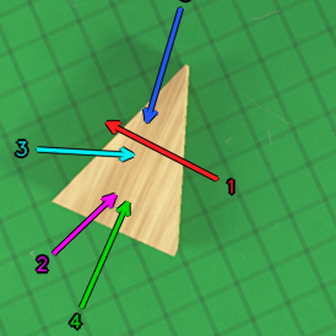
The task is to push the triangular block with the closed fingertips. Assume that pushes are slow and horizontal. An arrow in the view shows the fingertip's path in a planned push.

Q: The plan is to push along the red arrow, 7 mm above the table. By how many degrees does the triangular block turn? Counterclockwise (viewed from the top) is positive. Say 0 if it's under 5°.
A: 44

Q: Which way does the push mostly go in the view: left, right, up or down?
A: left

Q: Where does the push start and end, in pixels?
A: From [216, 178] to [108, 123]
